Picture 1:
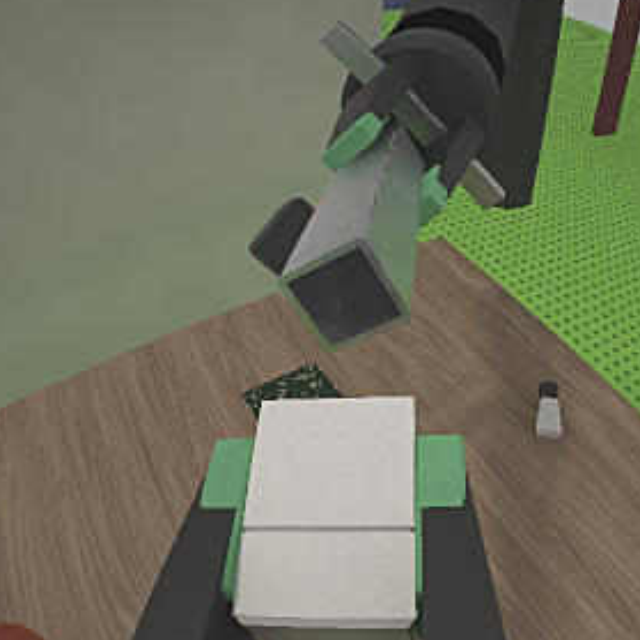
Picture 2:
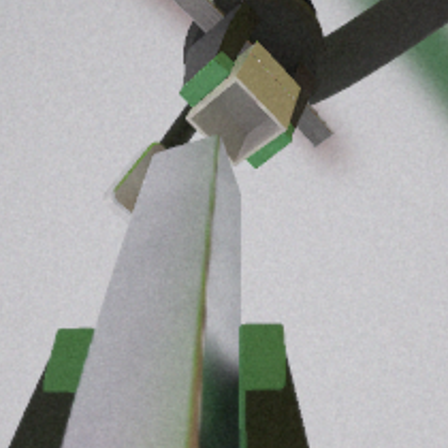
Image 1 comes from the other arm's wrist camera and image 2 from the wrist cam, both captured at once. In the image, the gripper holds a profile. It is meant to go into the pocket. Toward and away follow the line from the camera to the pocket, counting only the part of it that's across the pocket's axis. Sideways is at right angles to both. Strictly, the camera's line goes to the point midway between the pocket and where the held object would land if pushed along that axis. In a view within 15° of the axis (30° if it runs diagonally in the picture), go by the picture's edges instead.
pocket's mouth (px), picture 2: (235, 123)
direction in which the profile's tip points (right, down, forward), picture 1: [-0.02, 0.64, -0.77]
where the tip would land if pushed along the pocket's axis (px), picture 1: (332, 426)
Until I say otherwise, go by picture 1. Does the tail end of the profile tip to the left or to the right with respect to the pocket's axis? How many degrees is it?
4.8 degrees right
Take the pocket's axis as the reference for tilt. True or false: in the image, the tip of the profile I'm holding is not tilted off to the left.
False
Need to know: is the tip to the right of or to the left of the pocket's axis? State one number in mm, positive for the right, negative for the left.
-2.5
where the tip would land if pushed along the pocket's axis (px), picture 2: (222, 126)
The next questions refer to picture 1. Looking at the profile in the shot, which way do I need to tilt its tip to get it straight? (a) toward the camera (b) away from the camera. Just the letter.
b
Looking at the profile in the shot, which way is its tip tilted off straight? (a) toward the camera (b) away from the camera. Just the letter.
a
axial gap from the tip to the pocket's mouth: 29.5 mm
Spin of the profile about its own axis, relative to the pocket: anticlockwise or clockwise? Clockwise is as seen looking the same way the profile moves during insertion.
clockwise
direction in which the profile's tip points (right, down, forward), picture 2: [-0.03, -0.61, 0.79]
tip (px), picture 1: (344, 299)
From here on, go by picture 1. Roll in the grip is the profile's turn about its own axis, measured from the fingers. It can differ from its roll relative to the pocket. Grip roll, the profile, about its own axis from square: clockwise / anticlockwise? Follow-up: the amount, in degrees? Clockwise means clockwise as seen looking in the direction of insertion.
15.2 degrees anticlockwise
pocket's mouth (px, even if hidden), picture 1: (346, 439)
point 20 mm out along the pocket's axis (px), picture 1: (352, 349)
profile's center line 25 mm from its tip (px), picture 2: (189, 218)
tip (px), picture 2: (197, 175)
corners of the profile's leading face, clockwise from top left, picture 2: (150, 154), (220, 133), (241, 196), (176, 215)
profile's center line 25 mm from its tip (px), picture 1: (359, 246)
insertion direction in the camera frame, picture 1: [0.02, 0.82, -0.57]
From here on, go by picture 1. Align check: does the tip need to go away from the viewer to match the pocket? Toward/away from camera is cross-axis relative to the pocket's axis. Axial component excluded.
yes
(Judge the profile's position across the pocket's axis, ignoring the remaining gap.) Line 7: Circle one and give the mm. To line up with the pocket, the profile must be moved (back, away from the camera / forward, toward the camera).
Back, away from the camera, 3.6 mm
